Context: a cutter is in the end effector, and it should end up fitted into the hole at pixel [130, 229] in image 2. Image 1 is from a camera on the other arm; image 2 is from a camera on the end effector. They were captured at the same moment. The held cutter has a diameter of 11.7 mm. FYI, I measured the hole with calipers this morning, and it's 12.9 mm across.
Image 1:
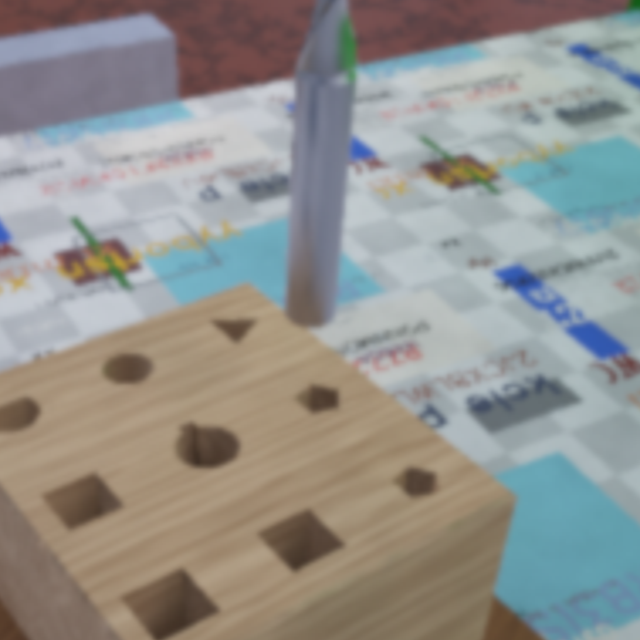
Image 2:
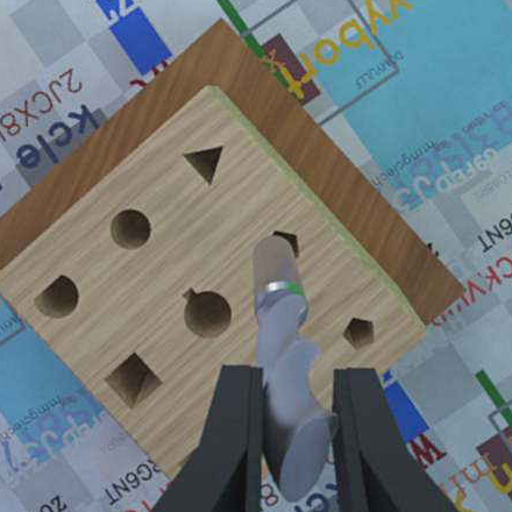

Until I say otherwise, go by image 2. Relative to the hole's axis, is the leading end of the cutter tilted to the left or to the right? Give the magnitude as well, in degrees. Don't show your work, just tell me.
1 degree left

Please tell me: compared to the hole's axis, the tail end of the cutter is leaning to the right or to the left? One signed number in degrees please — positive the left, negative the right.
-1

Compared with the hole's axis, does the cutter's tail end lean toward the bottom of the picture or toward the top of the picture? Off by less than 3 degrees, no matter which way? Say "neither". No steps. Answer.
neither

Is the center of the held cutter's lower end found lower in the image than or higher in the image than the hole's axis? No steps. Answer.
Lower

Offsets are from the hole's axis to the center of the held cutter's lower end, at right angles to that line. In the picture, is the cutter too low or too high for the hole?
It's too low in the picture.
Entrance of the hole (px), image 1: (127, 368)
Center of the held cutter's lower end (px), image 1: (309, 317)
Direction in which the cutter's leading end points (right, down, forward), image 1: [-0.04, 0.67, 0.74]
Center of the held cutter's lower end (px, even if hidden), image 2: (273, 255)
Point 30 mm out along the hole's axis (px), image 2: (111, 249)
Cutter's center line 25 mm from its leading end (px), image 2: (276, 276)
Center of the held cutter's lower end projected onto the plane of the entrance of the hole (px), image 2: (272, 240)
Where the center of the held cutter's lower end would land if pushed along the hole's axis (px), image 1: (306, 391)

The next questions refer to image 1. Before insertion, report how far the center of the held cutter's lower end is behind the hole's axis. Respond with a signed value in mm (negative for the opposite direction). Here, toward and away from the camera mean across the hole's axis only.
-11.4

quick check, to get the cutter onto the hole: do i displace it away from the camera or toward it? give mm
away from the camera, 11.4 mm

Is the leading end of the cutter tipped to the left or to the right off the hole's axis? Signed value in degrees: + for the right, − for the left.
-1
